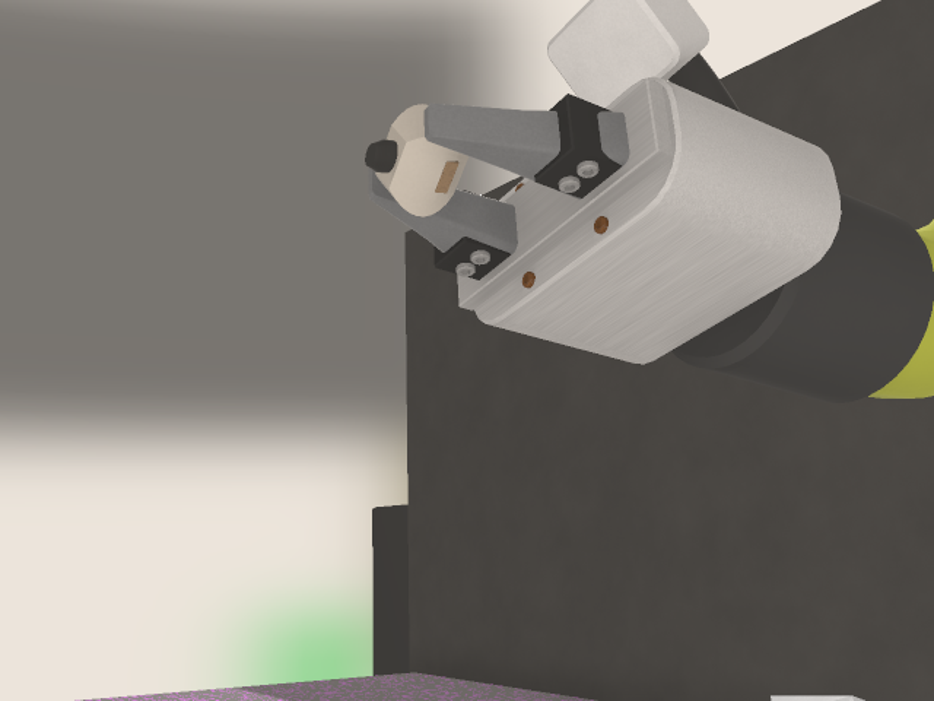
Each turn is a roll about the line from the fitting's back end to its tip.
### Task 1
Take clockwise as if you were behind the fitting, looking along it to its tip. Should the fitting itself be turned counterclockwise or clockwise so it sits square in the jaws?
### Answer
counterclockwise
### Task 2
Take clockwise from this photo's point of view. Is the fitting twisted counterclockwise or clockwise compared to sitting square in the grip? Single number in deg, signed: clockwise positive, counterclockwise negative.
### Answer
-29
